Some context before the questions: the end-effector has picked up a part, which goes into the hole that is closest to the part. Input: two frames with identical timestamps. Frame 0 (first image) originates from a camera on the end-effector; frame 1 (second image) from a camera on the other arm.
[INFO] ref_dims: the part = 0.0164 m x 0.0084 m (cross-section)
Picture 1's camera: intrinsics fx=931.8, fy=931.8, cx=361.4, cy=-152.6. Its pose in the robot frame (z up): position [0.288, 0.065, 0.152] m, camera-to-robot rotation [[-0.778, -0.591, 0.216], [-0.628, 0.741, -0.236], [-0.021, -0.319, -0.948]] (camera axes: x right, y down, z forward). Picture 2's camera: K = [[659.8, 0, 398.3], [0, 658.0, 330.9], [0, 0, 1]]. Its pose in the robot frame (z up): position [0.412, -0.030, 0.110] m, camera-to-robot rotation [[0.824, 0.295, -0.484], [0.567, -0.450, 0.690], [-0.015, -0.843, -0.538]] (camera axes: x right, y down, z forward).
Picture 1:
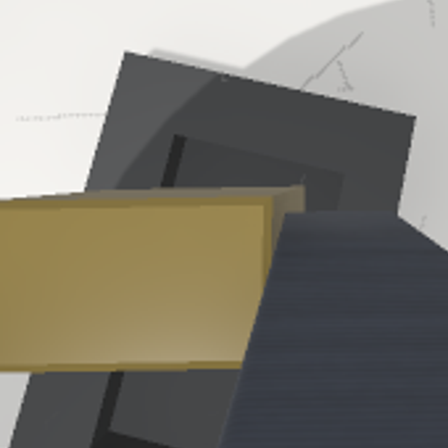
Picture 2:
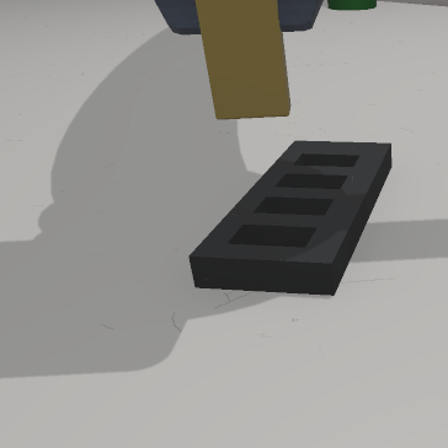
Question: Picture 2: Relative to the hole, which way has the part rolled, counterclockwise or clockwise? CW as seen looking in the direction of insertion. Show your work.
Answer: Across its tip, its midline runs from (220, 115) to (288, 111)
Matched to the hole, that would run from (222, 113) to (287, 114)
So it's rolled about 13° counterclockwise
=> counterclockwise

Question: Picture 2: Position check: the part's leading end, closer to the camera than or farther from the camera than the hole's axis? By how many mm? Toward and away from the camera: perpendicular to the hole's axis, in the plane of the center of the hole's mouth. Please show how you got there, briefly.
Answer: Tip at (254, 113), hole at (273, 235)
Gap along the axis ≈ 30.2 mm
Pushed straight in, it lands at (270, 233)
Its miss has a component of 2.1 px farther from the camera
Scale that way ≈ 1.58 px/mm
Offset = 2.1 / 1.58 = 1.3 mm
=> farther, 1.3 mm

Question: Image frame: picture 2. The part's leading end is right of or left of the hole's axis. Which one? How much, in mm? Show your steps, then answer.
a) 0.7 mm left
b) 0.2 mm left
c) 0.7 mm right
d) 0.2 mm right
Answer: Tip at (254, 113), hole at (273, 235)
Gap along the axis ≈ 30.2 mm
Pushed straight in, it lands at (270, 233)
Its miss has a component of 2.6 px left
Scale that way ≈ 3.98 px/mm
Offset = 2.6 / 3.98 = 0.7 mm
=> a

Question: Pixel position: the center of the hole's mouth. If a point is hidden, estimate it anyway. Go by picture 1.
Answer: (245, 209)

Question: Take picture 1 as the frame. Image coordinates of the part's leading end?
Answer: (203, 243)

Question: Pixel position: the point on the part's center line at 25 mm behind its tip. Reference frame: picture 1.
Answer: (127, 278)

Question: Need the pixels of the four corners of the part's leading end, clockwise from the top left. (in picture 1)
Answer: (110, 195), (299, 191), (298, 292), (104, 296)

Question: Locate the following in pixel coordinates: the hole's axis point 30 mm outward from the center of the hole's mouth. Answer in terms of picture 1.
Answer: (194, 227)

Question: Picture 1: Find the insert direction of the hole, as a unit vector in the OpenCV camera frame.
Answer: [0.02, 0.32, 0.95]

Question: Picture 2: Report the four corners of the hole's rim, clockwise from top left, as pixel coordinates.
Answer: (243, 224), (317, 227), (305, 247), (226, 243)

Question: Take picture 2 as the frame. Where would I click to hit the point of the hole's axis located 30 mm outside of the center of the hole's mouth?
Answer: (257, 115)

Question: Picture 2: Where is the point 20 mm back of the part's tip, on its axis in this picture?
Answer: (241, 19)

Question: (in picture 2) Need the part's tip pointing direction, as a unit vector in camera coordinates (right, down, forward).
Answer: [0.03, 0.84, 0.54]

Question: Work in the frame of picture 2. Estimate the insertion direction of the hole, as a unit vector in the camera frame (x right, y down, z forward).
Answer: [0.01, 0.84, 0.54]

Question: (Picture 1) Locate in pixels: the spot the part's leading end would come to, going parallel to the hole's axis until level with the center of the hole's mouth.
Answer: (252, 220)

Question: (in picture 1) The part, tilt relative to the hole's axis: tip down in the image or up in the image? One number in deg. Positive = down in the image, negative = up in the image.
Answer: 0

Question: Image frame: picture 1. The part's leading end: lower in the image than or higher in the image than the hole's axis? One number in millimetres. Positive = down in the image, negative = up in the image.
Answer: 1.2

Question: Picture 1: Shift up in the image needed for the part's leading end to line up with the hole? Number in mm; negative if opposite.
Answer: 1.2
